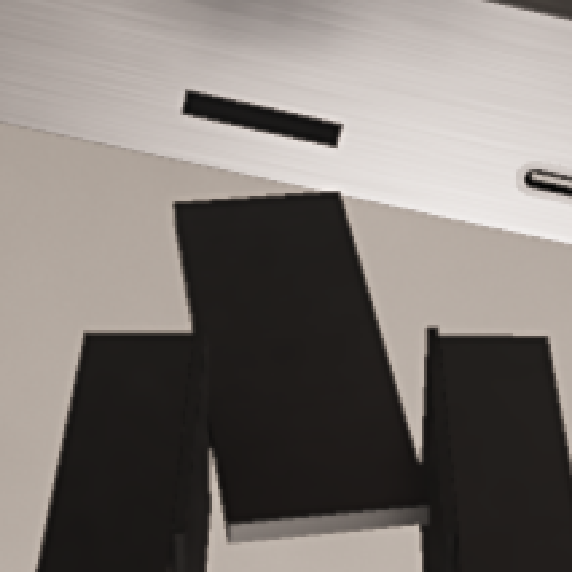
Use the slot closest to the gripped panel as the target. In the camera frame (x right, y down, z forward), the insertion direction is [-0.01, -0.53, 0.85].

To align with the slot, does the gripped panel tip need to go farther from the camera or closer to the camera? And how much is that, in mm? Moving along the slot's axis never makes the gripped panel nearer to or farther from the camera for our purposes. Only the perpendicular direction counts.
0 mm
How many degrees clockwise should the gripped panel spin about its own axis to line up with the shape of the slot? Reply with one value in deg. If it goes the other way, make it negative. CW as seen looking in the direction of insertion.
12.9
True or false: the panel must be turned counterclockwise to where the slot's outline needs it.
False
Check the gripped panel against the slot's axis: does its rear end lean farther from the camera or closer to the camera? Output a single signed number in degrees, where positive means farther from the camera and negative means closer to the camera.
6.1
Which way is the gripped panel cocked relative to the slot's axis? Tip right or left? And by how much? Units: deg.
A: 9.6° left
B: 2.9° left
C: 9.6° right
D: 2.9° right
A
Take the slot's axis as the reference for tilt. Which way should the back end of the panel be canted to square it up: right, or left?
It should be canted left.
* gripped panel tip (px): (256, 205)
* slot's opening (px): (262, 119)
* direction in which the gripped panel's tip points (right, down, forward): [-0.17, -0.62, 0.77]
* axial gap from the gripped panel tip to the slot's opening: 23 mm
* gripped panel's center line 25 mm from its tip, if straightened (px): (249, 313)
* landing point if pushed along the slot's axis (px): (262, 119)
